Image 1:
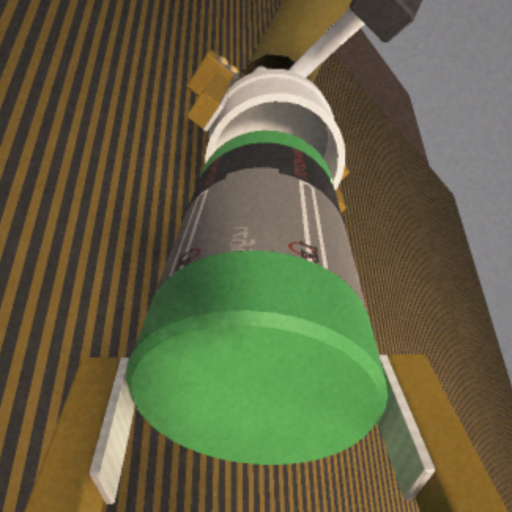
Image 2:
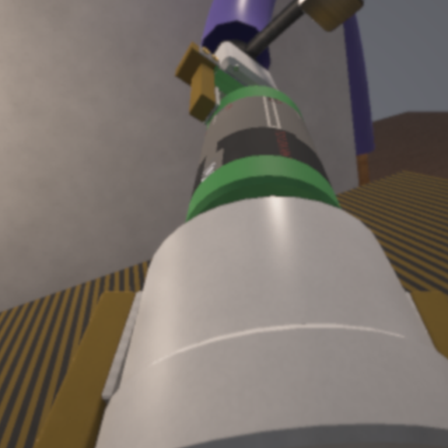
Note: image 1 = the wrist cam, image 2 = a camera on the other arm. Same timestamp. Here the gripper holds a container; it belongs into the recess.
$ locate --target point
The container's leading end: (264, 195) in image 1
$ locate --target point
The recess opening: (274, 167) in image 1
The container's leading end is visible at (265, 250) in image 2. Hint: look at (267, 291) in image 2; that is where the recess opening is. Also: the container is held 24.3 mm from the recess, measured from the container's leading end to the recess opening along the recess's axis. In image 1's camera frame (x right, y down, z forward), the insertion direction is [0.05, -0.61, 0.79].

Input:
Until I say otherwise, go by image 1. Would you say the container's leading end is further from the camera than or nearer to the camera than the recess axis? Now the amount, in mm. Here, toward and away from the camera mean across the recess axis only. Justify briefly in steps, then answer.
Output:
Image 1: leading end at (264, 195), recess at (274, 167)
Image 2: leading end at (265, 250), recess at (267, 291)
Let g be the gap along the axis, d the offset away from image 1's camera, and s the offset to the right in image 1
s ≈ -6.0 mm
In image 1 it looks 12.3 mm out along the axis: 0.4 g + 0.92 d + 0.03 s = 12.3
In image 2 it looks 15.3 mm out along the axis: 0.79 g - 0.39 d + 0.47 s = 15.3
Solving: g = 24.4 mm, d = 3.0 mm
Answer: 3.0 mm further

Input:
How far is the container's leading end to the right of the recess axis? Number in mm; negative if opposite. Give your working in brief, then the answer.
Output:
Leading end at (264, 195), recess at (274, 167)
Gap along the axis ≈ 24.3 mm
Pushed straight in, it lands at (263, 174)
Its miss has a component of 11.5 px to the left
Scale that way ≈ 1.91 px/mm
Offset = 11.5 / 1.91 = 6.0 mm
Answer: -6.0

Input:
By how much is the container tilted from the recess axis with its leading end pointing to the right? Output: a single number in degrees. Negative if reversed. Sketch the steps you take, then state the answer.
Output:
Leading end at (264, 195)
50 mm back along its center line: (260, 259)
If it were straight, that would be at (267, 258)
The difference has a component of 7.3 px to the left
At about 2.7 px/mm, that's 7.3 / 2.7 = 2.7 mm
Its rear end leans asin(2.7 / 50) = 3° that way, so its leading end points to the right
Answer: 3

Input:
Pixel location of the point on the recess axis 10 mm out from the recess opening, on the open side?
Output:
(274, 175)

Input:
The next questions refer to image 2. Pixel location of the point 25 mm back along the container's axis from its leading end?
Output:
(262, 211)

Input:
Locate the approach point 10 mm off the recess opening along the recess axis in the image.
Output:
(264, 267)

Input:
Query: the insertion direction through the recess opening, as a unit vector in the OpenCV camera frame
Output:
[0.06, 0.61, -0.79]

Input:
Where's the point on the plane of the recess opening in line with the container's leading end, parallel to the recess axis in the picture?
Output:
(273, 303)

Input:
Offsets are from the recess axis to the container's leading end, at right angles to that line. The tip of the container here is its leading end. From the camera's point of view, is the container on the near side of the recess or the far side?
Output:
The far side.

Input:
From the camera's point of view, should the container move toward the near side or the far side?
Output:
Toward the near side.
